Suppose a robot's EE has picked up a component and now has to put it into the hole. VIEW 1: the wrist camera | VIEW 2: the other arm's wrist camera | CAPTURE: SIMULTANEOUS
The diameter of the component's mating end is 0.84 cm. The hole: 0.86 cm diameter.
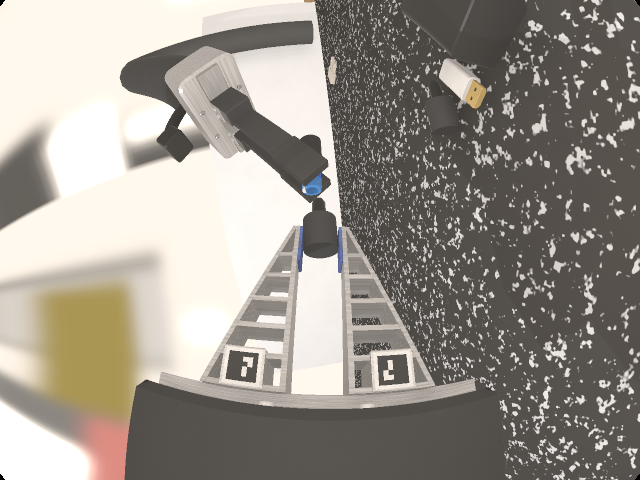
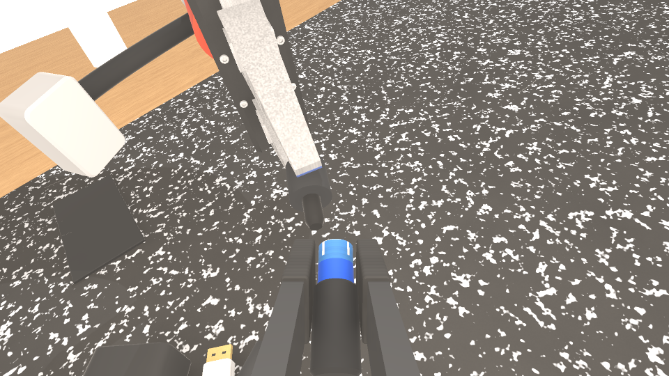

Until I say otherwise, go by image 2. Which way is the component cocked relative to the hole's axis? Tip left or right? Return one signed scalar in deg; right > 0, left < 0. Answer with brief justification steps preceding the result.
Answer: Tip at (316, 226)
20 mm back along its center line: (309, 190)
If it were straight, that would be at (317, 189)
The difference has a component of 7.9 px left
At about 2.17 px/mm, that's 7.9 / 2.17 = 3.6 mm
Its back end leans asin(3.6 / 20) = 10° that way, so its tip points right
Answer: 10
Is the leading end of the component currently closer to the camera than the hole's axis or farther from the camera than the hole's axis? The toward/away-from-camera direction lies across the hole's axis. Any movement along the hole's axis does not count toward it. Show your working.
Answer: Image 2: tip at (316, 226), hole at (335, 246)
Image 1: tip at (318, 200), hole at (312, 190)
Let g be the gap along the axis, d the offset away from image 2's camera, and s the offset to the right in image 2
s ≈ -8.2 mm
In image 2 it looks 8.4 mm out along the axis: 0.88 g - 0.48 d - 0.02 s = 8.4
In image 1 it looks 3.6 mm across the axis (right is positive): 0.99 d + 0.14 s = 3.6
Solving: g = 12.0 mm, d = 4.8 mm
Answer: farther
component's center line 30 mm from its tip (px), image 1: (320, 242)
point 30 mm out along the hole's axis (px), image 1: (313, 232)
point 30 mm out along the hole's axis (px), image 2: (335, 187)
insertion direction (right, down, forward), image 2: [0.00, 0.78, -0.62]
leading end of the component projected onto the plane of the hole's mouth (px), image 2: (314, 252)
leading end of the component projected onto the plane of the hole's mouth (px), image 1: (317, 183)
